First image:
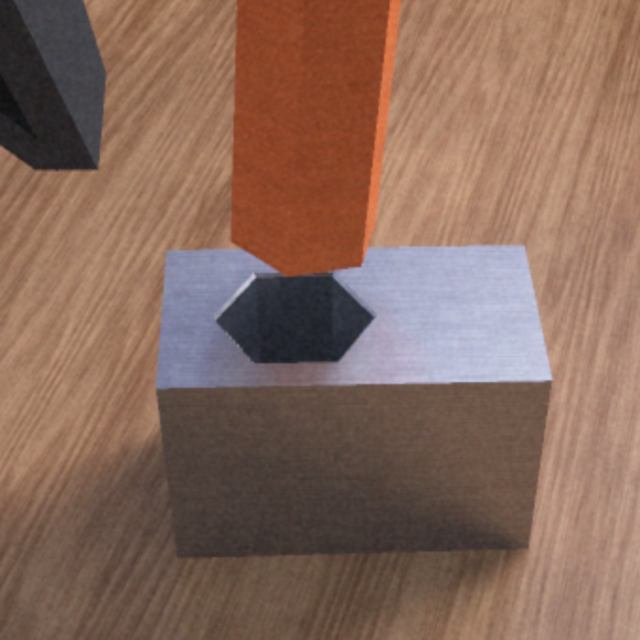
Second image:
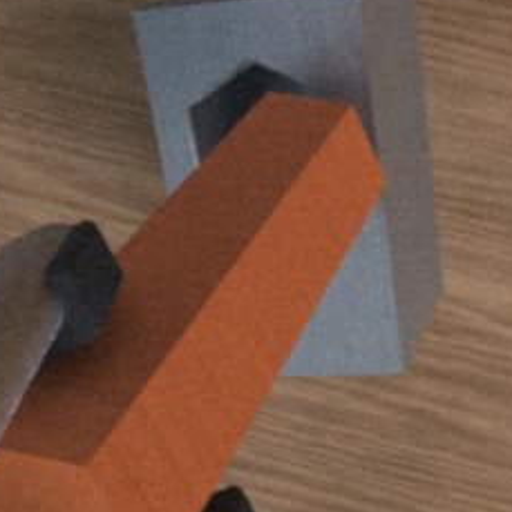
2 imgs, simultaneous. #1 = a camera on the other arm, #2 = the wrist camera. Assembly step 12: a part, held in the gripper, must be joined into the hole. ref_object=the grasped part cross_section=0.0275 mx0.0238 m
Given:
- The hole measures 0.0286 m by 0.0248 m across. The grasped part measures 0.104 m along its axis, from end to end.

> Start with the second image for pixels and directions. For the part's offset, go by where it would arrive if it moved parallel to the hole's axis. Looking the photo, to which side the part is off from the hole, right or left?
Right
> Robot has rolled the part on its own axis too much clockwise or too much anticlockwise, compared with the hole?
anticlockwise
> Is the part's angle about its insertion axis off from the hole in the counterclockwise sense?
Yes.
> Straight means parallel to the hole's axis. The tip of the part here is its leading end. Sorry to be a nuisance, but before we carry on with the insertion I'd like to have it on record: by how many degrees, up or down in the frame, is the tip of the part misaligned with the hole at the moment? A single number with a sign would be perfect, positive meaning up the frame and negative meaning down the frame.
+4°
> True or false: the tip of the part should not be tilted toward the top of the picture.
True
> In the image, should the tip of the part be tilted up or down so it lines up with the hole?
down
